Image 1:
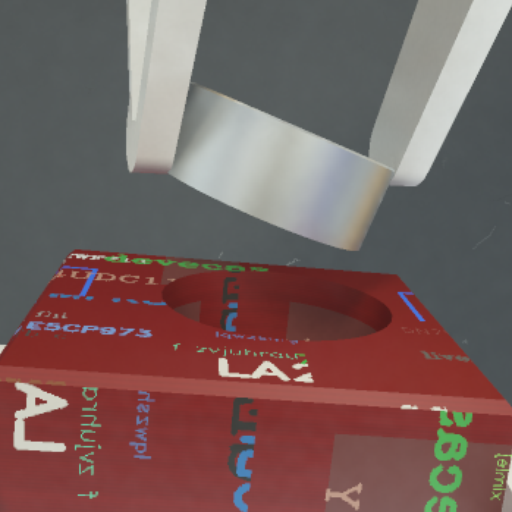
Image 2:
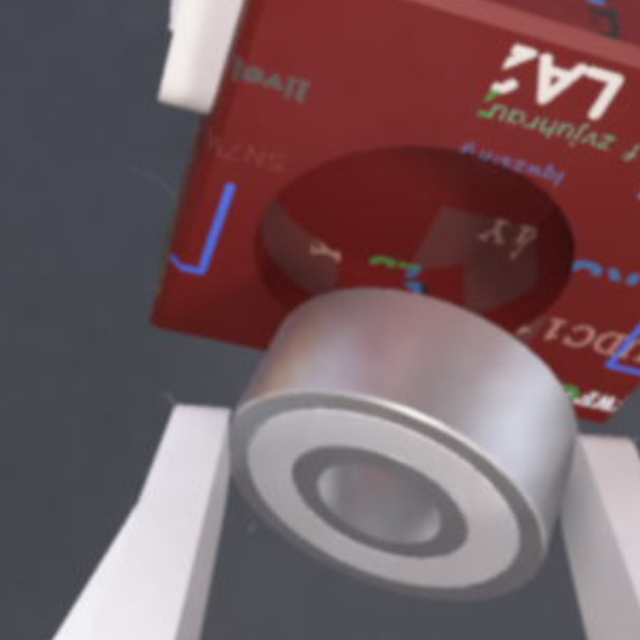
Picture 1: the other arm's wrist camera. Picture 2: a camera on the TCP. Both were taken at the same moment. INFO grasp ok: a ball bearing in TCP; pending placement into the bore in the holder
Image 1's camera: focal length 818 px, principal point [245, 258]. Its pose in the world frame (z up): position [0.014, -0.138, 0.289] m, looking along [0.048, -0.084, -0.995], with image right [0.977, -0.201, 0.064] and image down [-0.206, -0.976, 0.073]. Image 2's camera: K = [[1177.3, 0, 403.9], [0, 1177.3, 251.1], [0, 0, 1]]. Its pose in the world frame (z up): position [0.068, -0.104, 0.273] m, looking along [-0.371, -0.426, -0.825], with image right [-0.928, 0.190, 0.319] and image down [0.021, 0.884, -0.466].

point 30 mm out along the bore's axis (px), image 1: [299, 86]
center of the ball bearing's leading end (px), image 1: [259, 205]

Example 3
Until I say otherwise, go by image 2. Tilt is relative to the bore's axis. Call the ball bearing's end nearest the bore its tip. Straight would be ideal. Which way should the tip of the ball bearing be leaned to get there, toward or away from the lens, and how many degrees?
Toward the lens, 4°
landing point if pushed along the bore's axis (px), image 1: [251, 286]
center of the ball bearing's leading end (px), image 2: [421, 402]

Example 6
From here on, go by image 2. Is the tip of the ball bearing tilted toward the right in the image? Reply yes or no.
yes

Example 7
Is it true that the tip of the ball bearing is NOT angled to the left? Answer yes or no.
yes

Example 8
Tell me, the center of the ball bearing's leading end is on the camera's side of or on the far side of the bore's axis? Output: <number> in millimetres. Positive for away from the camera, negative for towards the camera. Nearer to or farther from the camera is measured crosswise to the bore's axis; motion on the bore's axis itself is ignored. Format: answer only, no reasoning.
7

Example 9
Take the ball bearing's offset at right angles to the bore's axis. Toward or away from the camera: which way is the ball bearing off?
Away from the camera
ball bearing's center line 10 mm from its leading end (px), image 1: [286, 141]
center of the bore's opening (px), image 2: [413, 260]
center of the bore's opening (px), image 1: [276, 301]
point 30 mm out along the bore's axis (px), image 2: [407, 530]
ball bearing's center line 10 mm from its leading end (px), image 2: [387, 483]
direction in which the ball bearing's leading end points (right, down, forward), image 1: [-0.39, 0.90, 0.17]
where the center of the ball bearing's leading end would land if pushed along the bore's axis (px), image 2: [422, 303]
